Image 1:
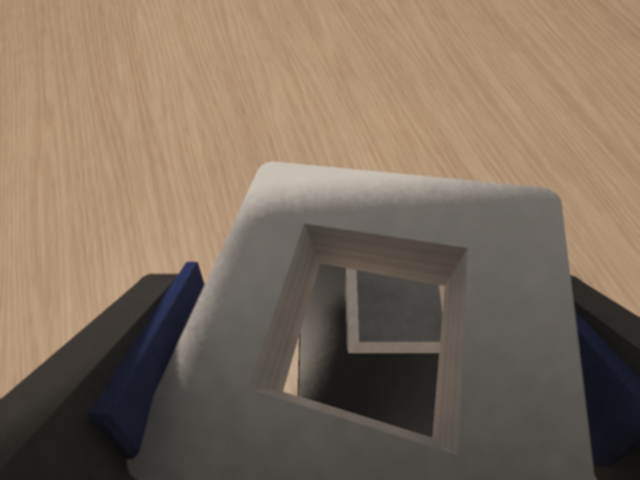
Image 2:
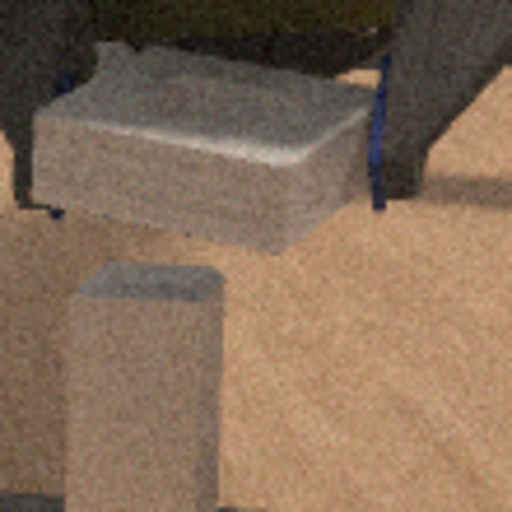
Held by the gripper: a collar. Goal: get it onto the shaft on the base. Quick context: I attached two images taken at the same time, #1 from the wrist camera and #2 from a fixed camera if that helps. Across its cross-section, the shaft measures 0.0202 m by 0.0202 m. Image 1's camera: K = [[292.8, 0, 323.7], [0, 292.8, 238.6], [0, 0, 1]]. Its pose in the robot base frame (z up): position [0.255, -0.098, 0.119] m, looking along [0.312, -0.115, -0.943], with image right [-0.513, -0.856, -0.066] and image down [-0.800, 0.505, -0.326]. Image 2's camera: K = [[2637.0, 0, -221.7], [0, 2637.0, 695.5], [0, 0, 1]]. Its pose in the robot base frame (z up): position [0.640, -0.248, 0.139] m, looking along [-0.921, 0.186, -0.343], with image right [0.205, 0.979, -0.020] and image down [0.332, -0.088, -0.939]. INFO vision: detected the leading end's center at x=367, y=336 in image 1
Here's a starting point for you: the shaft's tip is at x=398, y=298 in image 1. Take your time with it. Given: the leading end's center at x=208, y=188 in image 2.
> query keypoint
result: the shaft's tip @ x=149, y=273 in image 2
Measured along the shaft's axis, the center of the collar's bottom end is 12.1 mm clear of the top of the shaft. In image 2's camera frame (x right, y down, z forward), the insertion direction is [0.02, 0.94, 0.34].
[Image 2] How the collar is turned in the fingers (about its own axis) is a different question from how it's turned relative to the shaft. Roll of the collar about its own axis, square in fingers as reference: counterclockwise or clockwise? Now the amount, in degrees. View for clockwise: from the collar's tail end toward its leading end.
clockwise, 15 degrees
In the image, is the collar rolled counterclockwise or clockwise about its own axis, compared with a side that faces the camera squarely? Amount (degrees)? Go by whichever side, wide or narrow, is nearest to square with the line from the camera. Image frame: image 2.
clockwise, 23 degrees
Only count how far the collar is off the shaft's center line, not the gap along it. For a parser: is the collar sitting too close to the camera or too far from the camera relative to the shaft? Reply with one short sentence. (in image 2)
It is too far from the camera.
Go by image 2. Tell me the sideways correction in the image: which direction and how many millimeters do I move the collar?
Left, 8.6 mm
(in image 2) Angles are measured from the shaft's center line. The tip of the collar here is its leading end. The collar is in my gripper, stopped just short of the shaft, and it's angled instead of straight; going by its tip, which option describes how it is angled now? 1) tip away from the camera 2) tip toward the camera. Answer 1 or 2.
1
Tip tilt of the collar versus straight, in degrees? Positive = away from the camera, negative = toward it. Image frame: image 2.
+10°
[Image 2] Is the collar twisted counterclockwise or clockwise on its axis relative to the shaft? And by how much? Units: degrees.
clockwise, 14 degrees
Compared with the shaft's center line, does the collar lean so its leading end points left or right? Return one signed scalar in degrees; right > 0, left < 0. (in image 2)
-3
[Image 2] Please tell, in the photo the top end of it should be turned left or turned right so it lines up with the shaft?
left
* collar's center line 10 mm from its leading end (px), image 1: x=365, y=321
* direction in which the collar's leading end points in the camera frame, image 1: [0.15, 0.48, 0.87]
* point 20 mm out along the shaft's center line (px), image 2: x=153, y=141
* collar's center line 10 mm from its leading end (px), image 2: x=214, y=125
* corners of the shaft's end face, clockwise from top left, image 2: x=85, y=280, x=108, y=261, x=211, y=265, x=191, y=285
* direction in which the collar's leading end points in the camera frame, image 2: [-0.01, 0.86, 0.51]
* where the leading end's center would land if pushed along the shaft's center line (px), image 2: x=205, y=266
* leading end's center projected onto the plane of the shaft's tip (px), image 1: x=362, y=337
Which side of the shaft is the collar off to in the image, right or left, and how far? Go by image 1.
Left, 7.4 mm
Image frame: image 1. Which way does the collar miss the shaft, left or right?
left
